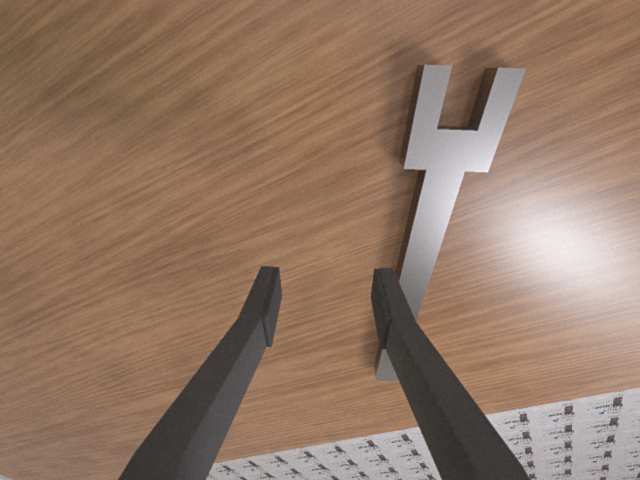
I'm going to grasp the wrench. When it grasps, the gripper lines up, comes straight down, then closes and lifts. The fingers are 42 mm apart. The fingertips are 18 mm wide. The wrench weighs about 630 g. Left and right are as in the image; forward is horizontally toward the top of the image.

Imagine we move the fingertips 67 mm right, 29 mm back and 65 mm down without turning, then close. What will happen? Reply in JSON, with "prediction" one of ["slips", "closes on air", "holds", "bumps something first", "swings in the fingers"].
{"prediction": "holds"}
